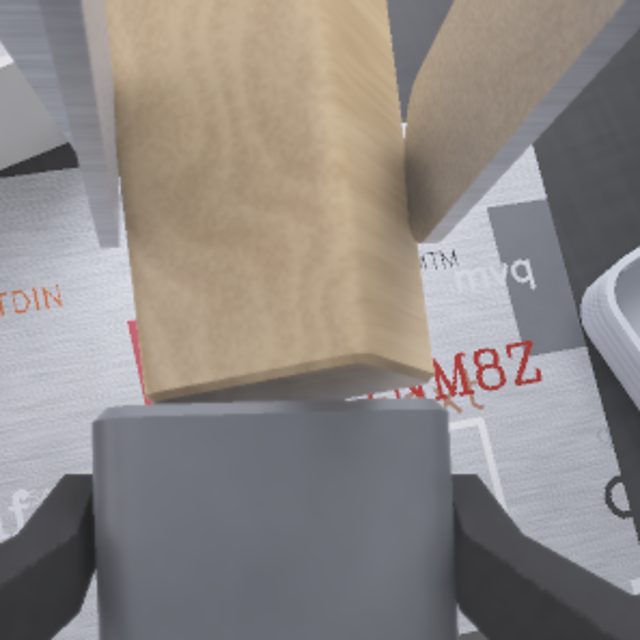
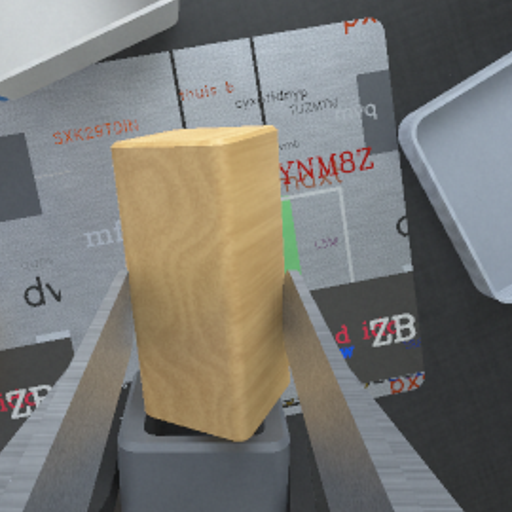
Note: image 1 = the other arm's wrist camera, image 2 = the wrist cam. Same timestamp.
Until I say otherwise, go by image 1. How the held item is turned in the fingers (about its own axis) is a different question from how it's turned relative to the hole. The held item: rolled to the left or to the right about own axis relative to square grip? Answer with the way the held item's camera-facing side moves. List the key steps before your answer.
Across its leading end, its midline runs from [200, 410] to [399, 373]
Square in the fingers, that would run from [187, 404] to [403, 381]
So it's rolled about 30° to the left
Answer: left
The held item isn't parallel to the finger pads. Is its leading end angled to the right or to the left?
right
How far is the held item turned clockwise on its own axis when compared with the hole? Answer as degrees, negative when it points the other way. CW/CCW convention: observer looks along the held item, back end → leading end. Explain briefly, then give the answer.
Across its leading end, its midline runs from [200, 410] to [399, 373]
Matched to the hole, that would run from [187, 404] to [403, 381]
So it's rolled about 30° clockwise
Answer: 30
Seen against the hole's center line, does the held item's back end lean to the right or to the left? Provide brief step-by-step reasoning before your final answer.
Leading end at [296, 392]
50 mm back along its center line: [250, 28]
If it were straight, that would be at [281, 26]
The difference has a component of 31.1 px to the left
At about 7.37 px/mm, that's 31.1 / 7.37 = 4.2 mm
Its back end leans asin(4.2 / 50) = 5° that way, so its leading end points to the right
Answer: left
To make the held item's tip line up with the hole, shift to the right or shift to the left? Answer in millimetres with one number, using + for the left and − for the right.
4.6
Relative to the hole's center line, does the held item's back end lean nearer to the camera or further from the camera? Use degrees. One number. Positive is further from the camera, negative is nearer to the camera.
0
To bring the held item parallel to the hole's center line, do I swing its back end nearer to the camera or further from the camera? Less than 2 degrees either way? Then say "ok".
ok
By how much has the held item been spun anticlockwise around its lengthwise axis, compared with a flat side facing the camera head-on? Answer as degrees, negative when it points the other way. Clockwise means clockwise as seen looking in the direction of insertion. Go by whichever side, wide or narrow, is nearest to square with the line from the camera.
-23
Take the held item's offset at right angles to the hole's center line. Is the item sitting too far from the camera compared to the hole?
No
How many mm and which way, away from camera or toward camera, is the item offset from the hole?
3.5 mm toward the camera.
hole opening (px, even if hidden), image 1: [263, 419]
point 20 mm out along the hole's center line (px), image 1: [257, 275]
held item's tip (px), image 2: [219, 398]
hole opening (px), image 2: [204, 399]
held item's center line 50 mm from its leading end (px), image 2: [204, 223]
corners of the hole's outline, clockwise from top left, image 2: [154, 369], [255, 369], [266, 435], [142, 435]
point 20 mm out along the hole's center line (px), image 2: [204, 335]
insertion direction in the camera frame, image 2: [0.00, 0.96, 0.27]
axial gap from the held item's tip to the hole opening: 3.0 mm
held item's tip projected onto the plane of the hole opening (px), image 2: [219, 407]
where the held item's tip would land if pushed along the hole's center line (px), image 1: [297, 415]
